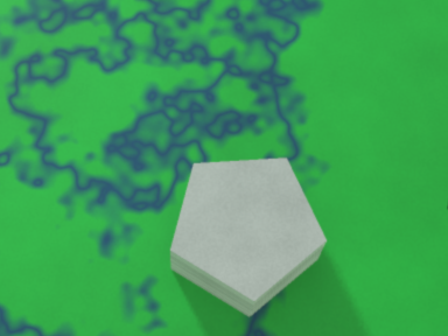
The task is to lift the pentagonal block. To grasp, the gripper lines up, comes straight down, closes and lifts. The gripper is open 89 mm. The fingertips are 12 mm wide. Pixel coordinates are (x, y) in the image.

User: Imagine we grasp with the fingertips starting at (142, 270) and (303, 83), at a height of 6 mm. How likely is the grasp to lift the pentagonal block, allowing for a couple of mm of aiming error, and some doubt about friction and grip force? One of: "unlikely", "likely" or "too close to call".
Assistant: too close to call
